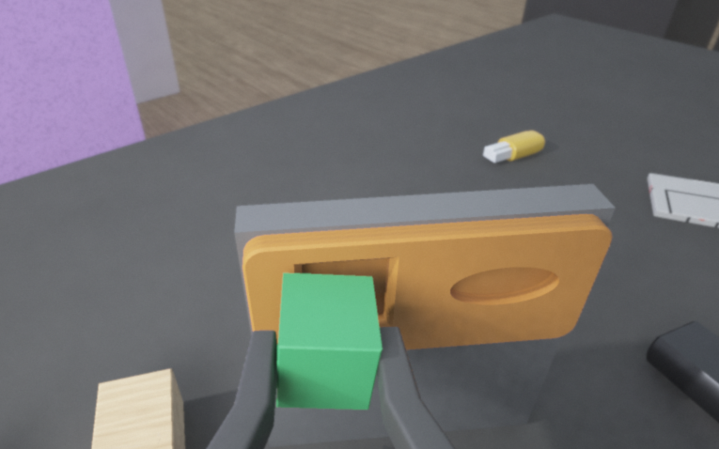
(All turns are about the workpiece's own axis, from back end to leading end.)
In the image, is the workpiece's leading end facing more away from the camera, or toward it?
Away

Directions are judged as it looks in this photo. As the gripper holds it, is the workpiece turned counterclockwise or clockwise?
Clockwise

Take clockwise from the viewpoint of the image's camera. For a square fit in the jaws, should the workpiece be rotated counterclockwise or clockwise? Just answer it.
Counterclockwise

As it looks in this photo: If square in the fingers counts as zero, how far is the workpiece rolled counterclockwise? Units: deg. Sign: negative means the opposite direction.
-5
